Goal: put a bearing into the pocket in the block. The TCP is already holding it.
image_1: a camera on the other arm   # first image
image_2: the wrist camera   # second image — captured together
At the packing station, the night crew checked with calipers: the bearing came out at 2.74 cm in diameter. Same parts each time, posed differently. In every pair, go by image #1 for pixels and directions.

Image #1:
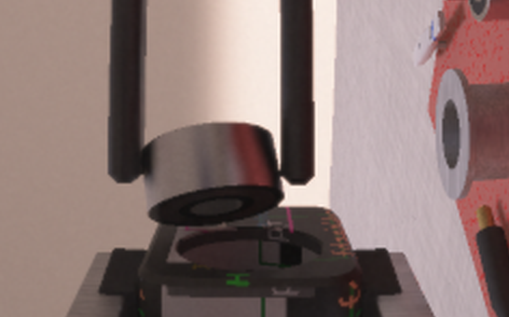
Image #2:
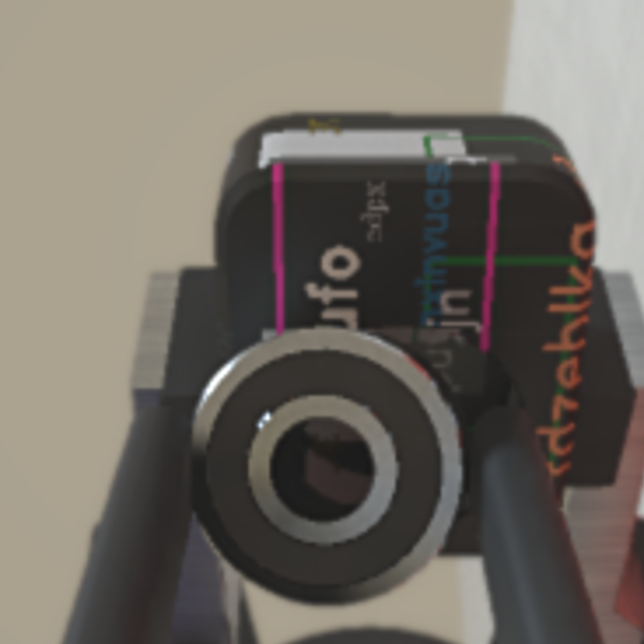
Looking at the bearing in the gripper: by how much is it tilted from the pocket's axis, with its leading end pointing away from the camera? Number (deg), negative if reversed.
-31
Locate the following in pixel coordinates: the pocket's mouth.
(249, 246)

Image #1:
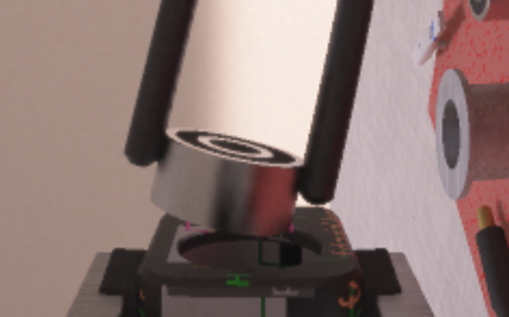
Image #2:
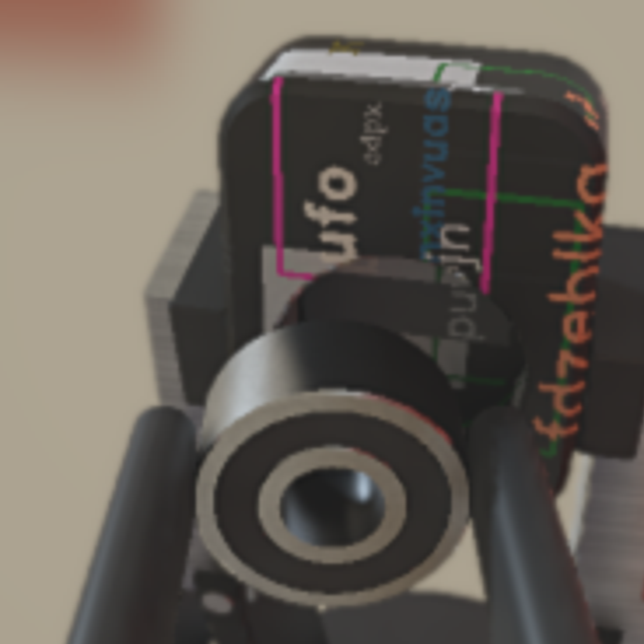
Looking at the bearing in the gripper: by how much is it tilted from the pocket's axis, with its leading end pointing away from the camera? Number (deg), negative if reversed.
-1
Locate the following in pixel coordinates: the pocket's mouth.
(249, 246)

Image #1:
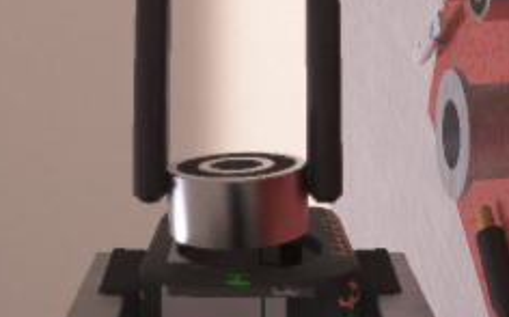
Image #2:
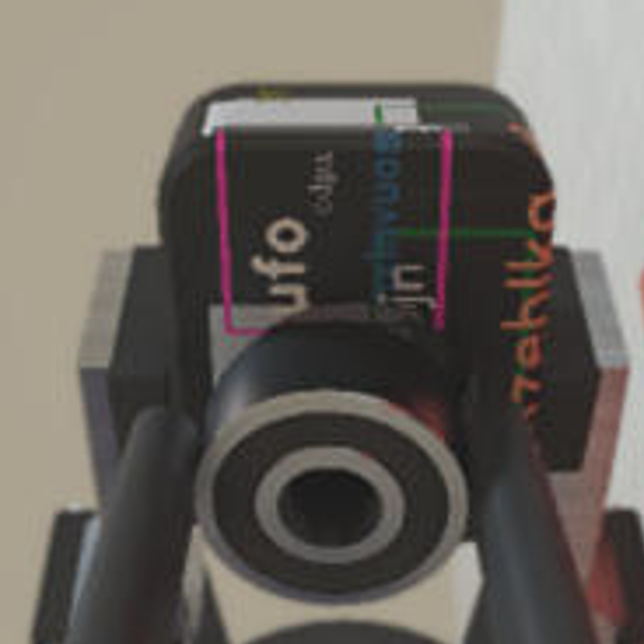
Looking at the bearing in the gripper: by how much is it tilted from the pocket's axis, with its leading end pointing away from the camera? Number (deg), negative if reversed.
0
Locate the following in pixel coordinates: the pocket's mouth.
(249, 246)

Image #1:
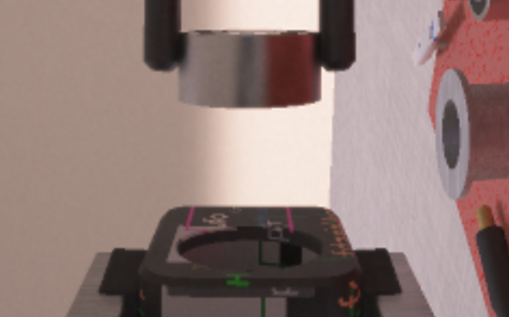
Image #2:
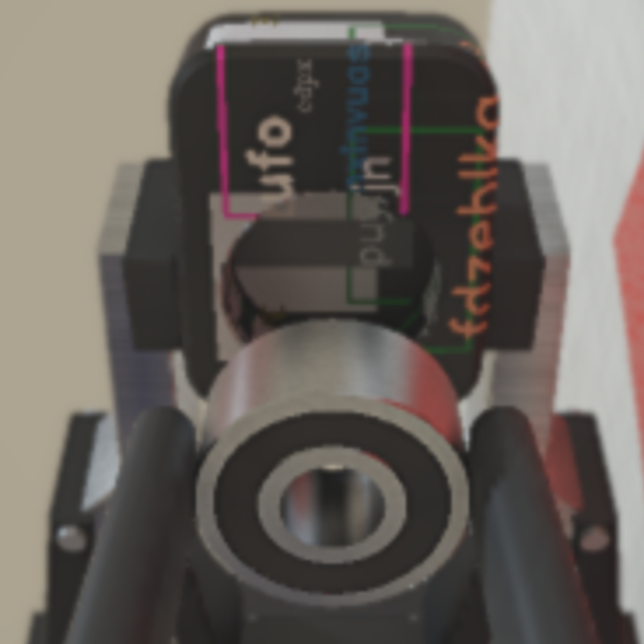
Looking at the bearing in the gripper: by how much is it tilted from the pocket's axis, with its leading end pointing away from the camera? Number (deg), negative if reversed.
0
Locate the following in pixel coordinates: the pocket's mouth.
(249, 246)
